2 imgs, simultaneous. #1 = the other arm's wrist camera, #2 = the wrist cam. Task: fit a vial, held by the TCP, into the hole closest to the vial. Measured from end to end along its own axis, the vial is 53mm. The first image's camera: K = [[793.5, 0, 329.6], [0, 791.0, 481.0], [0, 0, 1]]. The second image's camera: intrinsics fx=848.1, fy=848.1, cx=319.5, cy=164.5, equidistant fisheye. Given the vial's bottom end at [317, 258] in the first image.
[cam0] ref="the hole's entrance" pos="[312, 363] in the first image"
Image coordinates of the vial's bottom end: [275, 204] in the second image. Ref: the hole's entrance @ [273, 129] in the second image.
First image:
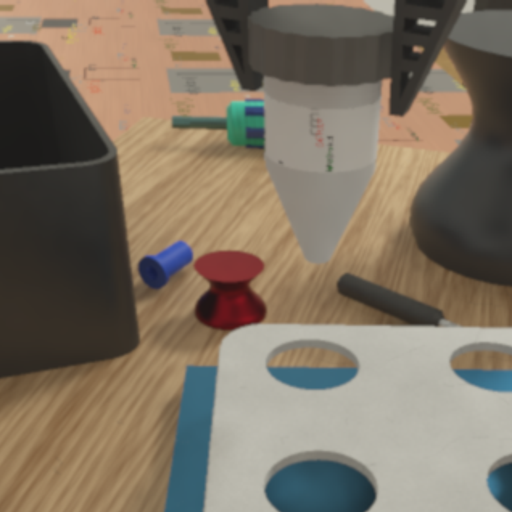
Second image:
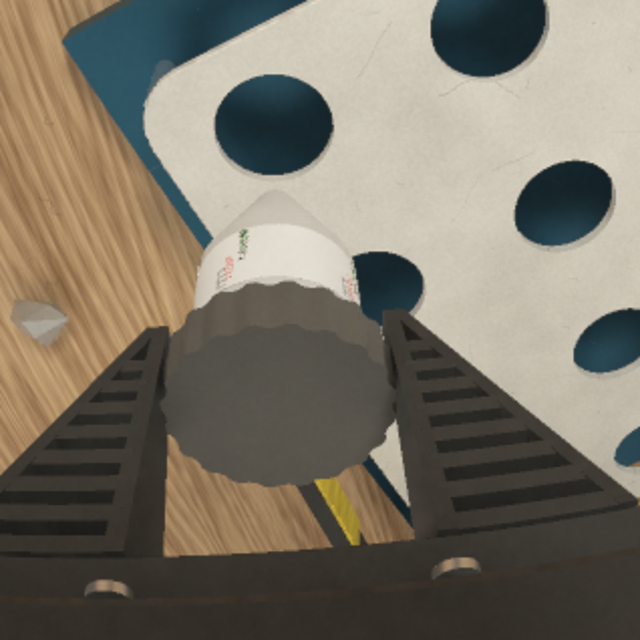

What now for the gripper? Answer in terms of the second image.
It's lined up and straight, so slide it straight in.
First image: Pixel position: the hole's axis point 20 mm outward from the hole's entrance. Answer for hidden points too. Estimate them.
[315, 298]
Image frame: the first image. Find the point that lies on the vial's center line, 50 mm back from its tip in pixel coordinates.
[324, 37]
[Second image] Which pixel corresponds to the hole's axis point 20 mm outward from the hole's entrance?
[274, 175]
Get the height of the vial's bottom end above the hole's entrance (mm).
31.3 mm
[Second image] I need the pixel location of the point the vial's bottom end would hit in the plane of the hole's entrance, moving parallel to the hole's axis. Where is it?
[273, 128]
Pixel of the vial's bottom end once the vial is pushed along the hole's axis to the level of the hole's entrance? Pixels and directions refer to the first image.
[312, 363]
